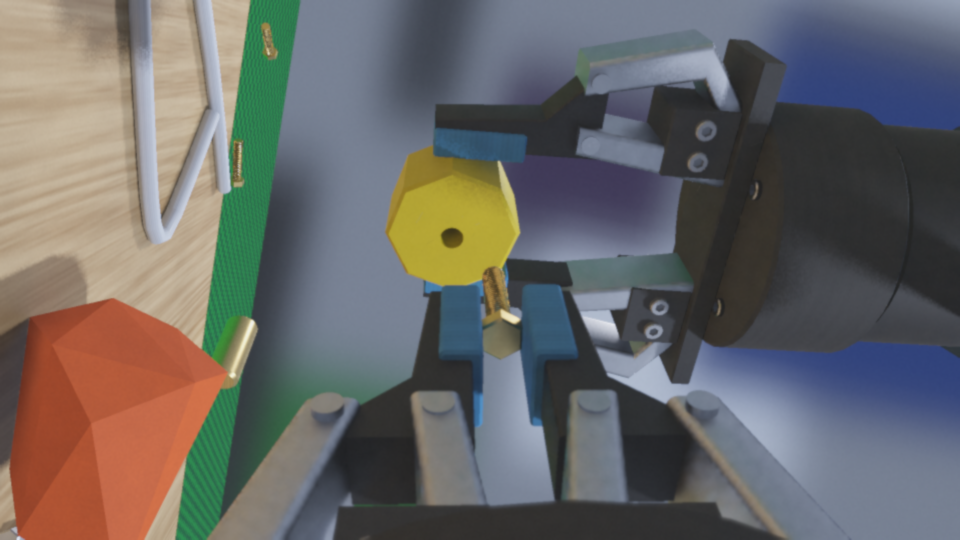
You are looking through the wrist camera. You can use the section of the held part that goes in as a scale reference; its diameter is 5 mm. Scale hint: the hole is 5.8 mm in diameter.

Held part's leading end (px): [493, 275]
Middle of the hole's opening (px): [451, 238]
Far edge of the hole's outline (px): [452, 248]
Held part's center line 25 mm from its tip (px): [500, 329]
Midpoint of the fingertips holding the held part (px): [500, 319]
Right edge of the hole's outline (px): [463, 237]
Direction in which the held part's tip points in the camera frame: [-0.04, -0.40, 0.92]
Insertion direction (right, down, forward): [-0.03, -0.51, 0.86]
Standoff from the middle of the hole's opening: 20.7 mm
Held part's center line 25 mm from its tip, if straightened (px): [498, 343]
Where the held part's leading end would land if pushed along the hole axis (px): [489, 232]
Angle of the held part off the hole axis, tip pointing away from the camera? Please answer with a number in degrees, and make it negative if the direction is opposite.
7
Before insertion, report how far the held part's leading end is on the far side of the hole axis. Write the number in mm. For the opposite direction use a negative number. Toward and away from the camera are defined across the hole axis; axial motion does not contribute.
-1.3
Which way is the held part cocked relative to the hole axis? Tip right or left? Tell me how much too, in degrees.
Left, 1°
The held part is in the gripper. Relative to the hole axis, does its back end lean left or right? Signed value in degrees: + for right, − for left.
1
